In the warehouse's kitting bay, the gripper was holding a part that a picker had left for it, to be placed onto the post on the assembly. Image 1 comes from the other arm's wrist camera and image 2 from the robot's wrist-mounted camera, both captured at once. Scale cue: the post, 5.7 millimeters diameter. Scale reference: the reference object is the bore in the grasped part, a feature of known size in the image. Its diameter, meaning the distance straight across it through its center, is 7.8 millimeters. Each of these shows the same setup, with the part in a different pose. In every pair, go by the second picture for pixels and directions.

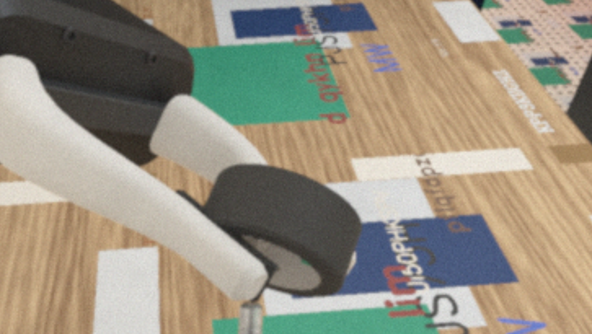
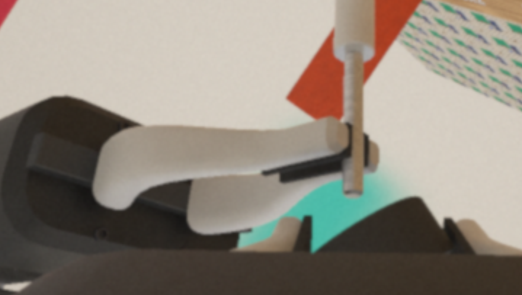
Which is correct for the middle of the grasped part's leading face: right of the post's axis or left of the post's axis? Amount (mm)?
right, 1.6 mm
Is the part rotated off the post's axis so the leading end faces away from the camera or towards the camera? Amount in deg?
towards, 3 degrees
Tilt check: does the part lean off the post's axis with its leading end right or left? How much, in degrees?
left, 32 degrees
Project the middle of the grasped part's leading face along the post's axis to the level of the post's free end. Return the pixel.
[358, 199]
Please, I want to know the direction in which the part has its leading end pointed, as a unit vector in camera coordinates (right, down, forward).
[-0.51, -0.79, 0.34]

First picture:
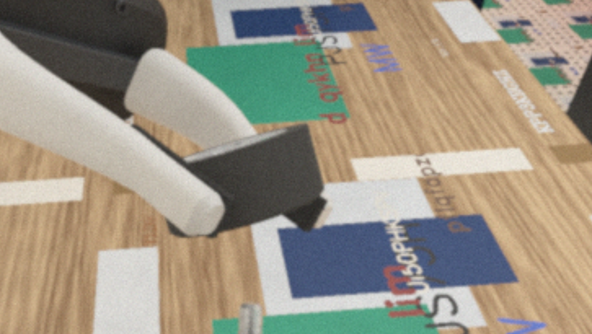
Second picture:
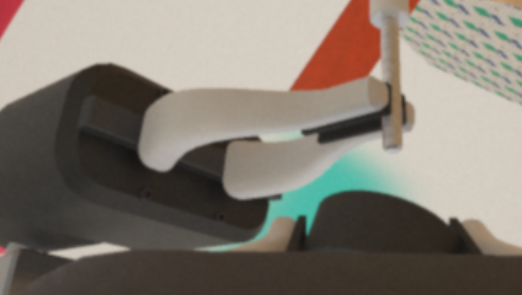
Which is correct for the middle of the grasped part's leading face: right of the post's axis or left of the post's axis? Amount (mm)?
left, 1.8 mm
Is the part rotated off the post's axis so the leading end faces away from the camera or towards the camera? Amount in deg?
away, 12 degrees
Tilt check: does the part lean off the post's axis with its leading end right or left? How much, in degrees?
right, 15 degrees
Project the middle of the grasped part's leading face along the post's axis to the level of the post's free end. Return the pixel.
[386, 149]
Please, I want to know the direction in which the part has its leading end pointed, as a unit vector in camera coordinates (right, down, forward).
[0.30, -0.77, 0.57]
